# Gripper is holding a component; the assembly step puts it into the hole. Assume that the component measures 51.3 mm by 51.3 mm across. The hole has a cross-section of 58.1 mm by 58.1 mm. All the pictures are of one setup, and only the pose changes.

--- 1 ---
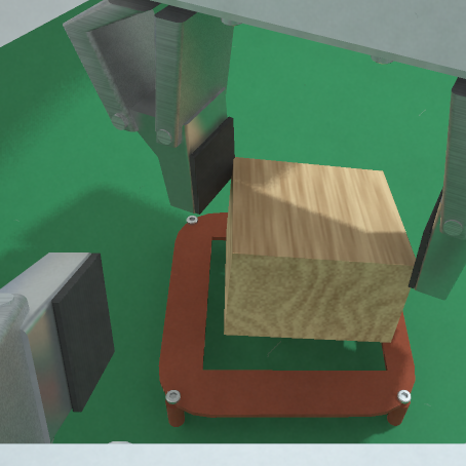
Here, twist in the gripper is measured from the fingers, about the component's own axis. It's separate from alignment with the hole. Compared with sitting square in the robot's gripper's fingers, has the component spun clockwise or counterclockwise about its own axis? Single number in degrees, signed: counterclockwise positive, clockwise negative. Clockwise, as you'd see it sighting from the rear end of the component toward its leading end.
+28
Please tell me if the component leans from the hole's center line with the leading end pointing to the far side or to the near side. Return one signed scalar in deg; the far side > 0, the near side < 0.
-9

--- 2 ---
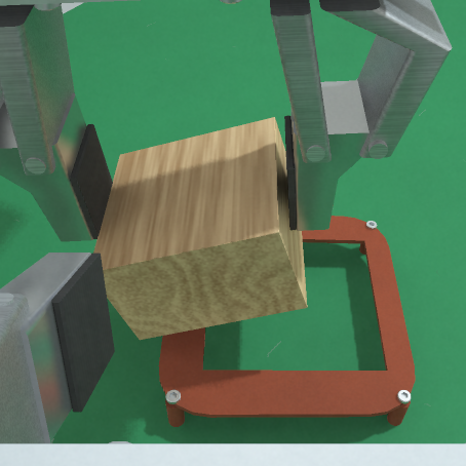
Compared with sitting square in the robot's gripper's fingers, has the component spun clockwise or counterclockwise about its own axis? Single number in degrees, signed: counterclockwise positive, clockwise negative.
0
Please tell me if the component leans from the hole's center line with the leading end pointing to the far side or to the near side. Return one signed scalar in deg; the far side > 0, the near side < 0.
0

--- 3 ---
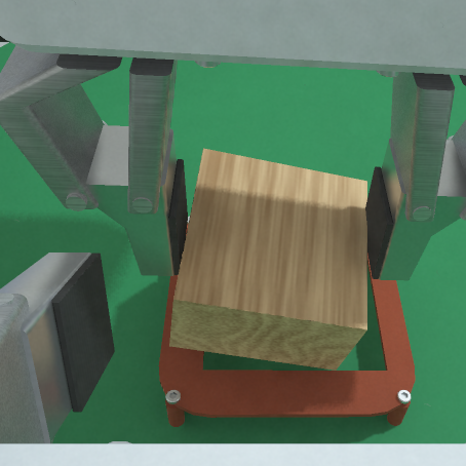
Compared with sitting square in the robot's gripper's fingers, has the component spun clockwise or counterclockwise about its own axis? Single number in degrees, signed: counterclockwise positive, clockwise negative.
-5
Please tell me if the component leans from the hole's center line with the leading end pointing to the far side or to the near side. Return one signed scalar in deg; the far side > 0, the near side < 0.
+11

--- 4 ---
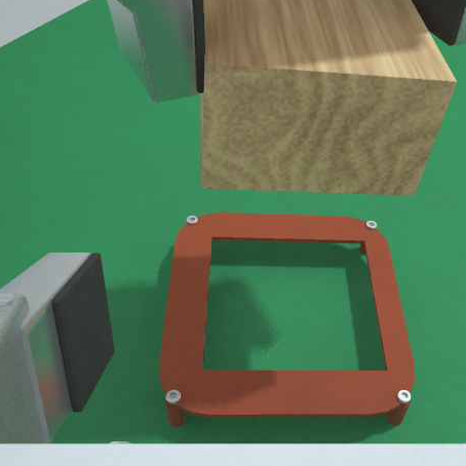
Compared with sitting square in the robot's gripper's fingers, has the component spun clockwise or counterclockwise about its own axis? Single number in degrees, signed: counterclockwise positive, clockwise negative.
-21
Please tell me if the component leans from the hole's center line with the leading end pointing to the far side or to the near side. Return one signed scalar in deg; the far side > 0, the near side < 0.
-1

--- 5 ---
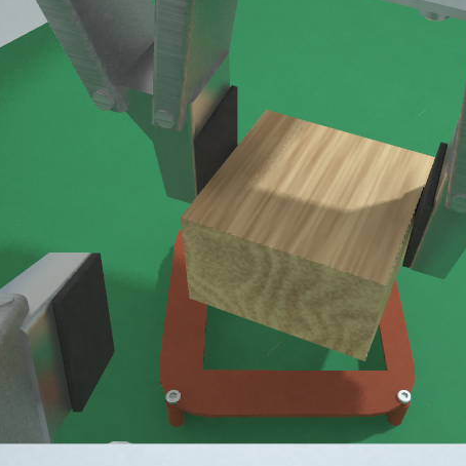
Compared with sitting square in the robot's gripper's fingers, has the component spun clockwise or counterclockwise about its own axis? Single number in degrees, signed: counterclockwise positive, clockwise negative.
-4
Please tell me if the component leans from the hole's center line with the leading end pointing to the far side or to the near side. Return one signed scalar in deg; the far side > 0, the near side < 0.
0

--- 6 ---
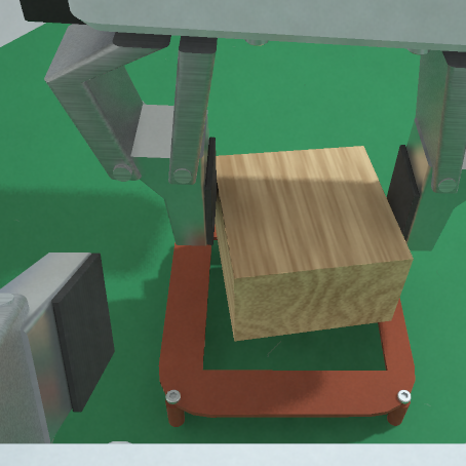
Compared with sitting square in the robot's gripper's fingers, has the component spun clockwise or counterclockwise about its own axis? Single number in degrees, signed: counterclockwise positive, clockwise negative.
+9
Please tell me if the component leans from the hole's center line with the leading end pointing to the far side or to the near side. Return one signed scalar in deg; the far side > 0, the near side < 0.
+2

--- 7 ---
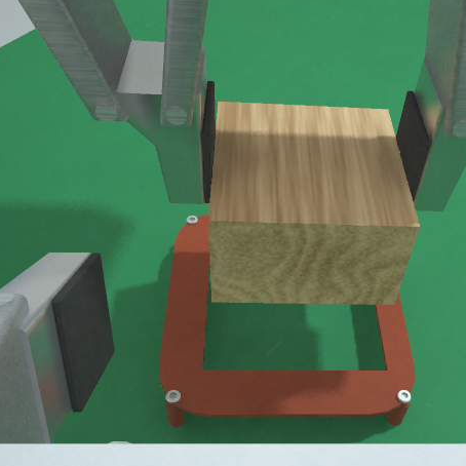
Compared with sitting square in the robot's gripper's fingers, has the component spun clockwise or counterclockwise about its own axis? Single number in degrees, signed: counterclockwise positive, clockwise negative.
0
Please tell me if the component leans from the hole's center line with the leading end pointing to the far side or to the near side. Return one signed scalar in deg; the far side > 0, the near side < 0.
0

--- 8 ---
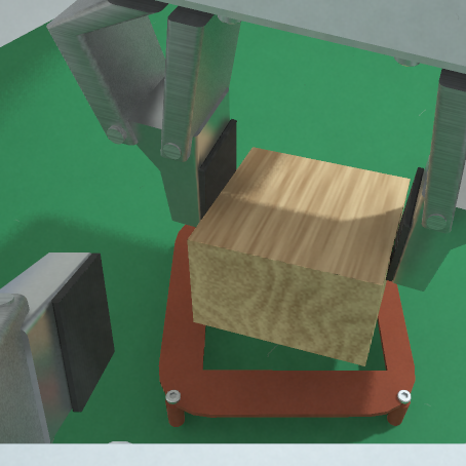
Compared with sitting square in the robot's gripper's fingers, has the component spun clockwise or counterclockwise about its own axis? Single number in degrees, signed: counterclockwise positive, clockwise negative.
0
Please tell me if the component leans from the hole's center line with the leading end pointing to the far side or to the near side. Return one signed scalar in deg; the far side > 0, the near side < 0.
-7
